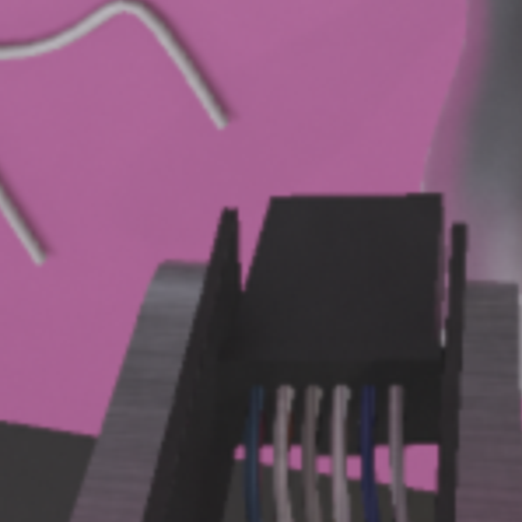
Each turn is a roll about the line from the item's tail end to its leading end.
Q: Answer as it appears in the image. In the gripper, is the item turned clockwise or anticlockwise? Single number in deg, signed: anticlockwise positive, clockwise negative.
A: +5
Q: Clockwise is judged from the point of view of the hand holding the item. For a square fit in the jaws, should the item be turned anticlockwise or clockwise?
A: Clockwise
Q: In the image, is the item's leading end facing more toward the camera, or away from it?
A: Away
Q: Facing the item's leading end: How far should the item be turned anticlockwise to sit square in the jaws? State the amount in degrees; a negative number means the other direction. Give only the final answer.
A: +5
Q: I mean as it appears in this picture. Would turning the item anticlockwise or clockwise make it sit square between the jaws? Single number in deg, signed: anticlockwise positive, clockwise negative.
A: -5
